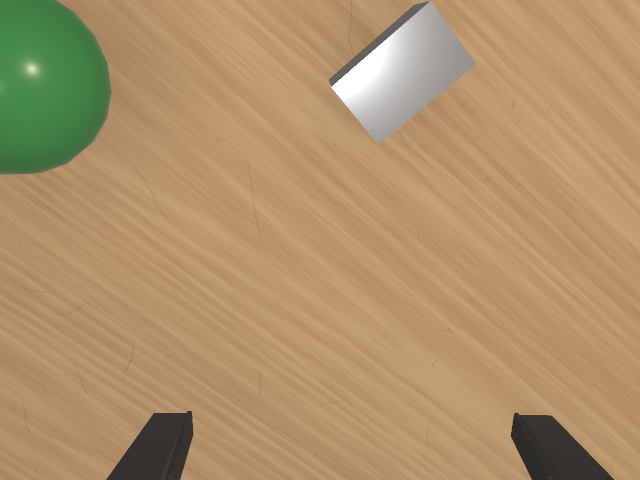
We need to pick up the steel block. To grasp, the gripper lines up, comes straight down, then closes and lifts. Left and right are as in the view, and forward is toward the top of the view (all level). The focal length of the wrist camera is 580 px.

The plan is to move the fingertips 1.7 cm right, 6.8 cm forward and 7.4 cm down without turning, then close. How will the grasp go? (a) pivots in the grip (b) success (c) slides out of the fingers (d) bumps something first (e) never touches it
b

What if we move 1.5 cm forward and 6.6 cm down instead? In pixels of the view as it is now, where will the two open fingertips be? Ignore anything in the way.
(229, 250) and (450, 252)
